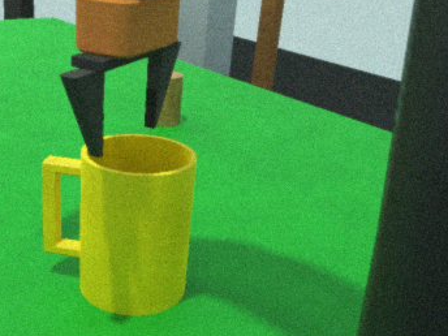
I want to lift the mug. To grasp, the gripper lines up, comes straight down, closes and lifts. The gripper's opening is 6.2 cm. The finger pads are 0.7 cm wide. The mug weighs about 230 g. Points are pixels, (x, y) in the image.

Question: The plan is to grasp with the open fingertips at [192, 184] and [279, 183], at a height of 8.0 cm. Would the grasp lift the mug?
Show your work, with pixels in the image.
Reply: Way in: a finger hits the mug at [196, 157].
Answer: No.
